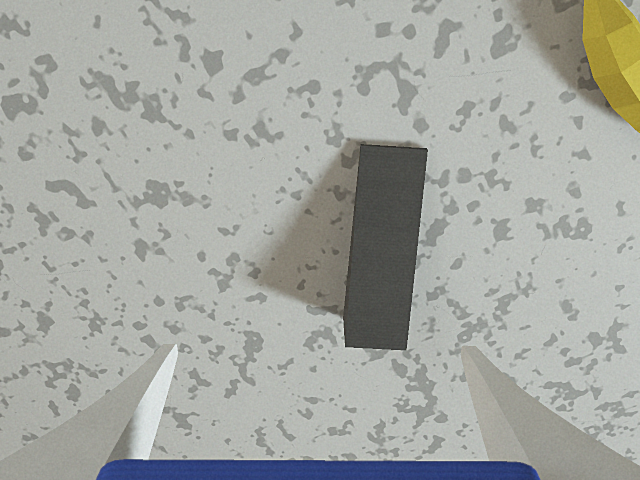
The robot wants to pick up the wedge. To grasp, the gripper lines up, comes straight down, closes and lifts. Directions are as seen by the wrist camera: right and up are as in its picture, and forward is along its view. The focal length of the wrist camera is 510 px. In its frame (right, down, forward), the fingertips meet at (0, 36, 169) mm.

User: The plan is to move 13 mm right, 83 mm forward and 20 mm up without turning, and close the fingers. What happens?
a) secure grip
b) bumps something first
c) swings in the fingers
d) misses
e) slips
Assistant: d

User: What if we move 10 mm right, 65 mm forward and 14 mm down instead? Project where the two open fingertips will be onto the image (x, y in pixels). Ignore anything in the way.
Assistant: (239, 349) and (444, 350)

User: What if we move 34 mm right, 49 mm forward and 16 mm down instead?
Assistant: (289, 362) and (510, 363)

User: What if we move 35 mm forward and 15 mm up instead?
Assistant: (202, 292) and (436, 293)

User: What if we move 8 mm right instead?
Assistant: (202, 348) and (485, 349)
